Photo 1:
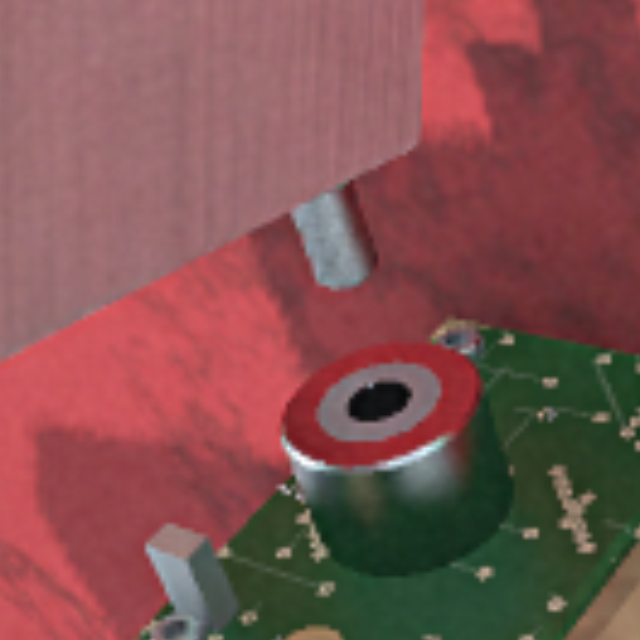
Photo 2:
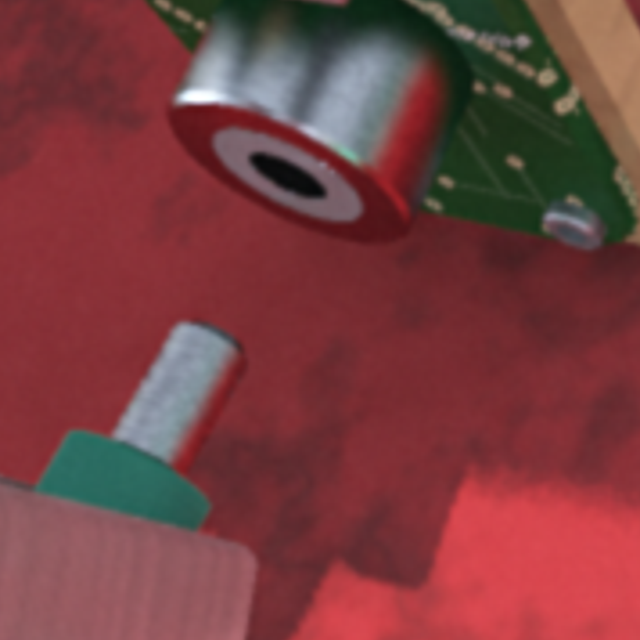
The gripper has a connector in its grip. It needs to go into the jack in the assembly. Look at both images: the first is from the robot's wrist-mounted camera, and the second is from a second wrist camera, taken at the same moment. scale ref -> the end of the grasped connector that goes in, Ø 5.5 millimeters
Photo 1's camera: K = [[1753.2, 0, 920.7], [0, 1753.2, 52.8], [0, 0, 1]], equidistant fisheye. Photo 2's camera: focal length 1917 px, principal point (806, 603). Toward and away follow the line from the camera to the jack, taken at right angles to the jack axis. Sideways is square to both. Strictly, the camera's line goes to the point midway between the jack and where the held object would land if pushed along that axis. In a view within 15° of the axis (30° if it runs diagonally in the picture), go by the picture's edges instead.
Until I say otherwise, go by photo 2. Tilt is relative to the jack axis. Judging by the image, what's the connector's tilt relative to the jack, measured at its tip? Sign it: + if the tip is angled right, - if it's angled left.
4°
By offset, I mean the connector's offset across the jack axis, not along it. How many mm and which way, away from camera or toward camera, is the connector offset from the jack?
1.0 mm away from the camera.
